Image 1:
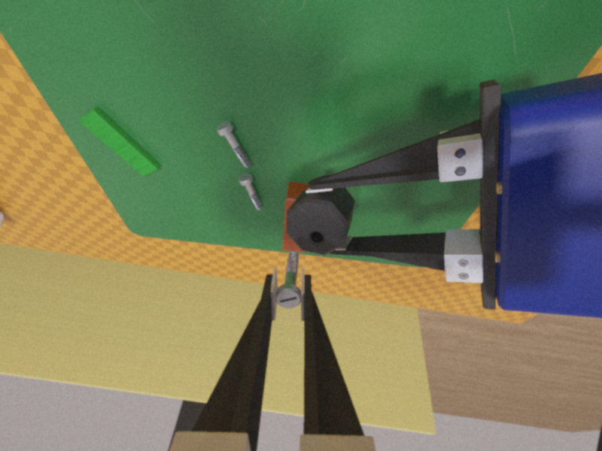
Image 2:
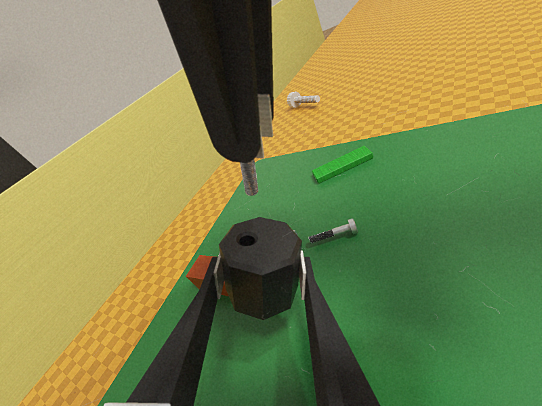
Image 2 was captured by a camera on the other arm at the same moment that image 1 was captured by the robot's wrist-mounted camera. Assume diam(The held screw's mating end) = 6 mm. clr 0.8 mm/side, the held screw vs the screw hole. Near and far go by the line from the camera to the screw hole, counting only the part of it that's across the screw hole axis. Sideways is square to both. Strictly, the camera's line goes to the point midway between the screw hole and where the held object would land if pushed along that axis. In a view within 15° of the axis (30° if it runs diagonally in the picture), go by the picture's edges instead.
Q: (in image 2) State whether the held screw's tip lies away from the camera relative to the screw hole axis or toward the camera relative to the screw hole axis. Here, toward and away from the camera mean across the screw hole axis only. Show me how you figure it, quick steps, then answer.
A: Image 2: tip at [251, 191], screw hole at [247, 238]
Image 1: tip at [293, 254], screw hole at [316, 238]
Let g be the gap along the axis, d the offset away from image 2's camera, and s the offset to the right in image 2
s ≈ 3.5 mm
In image 2 it looks 20.5 mm out along the axis: 0.75 g + 0.66 d - 0.01 s = 20.5
In image 1 it looks -6.8 mm across the axis (right is positive): -0.74 d - 0.68 s = -6.8
Solving: g = 22.1 mm, d = 6.0 mm
=> away
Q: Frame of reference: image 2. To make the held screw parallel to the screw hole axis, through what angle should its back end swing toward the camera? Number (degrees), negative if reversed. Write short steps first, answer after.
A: Tip at [251, 191]
10 mm back along its center line: [249, 174]
If it were straight, that would be at [250, 171]
The difference has a component of 2.5 px toward the camera
At about 1.13 px/mm, that's 2.5 / 1.13 = 2.2 mm
Its back end leans asin(2.2 / 10) = 13° that way, so its tip points away from the camera
=> -13
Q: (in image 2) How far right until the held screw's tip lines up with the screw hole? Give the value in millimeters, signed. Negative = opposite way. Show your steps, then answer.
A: Tip at [251, 191], screw hole at [247, 238]
Gap along the axis ≈ 22.1 mm
Pushed straight in, it lands at [253, 229]
Its miss has a component of 7.3 px right
Scale that way ≈ 2.09 px/mm
Offset = 7.3 / 2.09 = 3.5 mm
=> -3.5
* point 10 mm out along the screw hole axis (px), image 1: [311, 247]
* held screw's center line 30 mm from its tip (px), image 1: [289, 291]
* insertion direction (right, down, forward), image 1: [0.29, -0.47, 0.83]
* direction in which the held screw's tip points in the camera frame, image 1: [0.06, -0.48, 0.88]
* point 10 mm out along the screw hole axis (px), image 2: [245, 221]
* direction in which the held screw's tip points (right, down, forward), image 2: [0.07, 0.66, 0.75]
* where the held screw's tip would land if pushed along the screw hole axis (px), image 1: [304, 235]
